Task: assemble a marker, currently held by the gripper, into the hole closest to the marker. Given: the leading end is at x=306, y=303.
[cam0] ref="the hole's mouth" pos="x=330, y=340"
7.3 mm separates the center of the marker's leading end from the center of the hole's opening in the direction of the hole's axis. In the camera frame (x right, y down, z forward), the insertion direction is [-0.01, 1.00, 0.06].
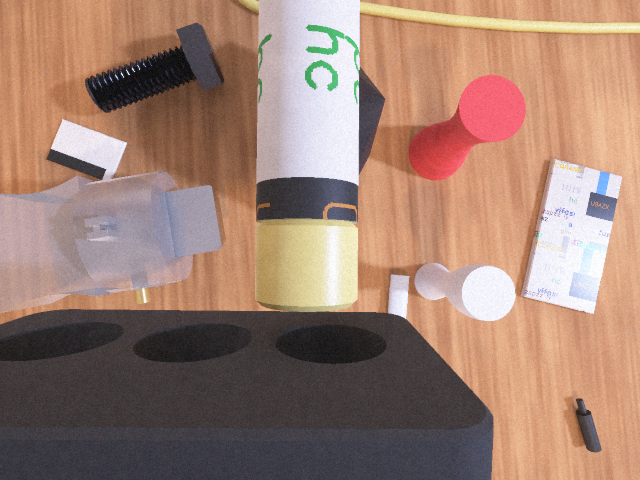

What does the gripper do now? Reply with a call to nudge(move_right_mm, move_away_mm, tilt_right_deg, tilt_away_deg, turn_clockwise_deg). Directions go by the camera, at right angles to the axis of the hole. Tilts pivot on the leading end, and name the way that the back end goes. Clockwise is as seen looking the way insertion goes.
nudge(4.3, 1.9, 0, -4, 0)
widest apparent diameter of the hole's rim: 112 px
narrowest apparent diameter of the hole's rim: 39 px
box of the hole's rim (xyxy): [274, 324, 386, 363]
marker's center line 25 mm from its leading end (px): x=307, y=160
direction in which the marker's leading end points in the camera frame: [-0.01, 1.00, -0.02]
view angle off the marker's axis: 81°
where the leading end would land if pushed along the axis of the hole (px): x=305, y=344
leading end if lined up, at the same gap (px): x=330, y=301
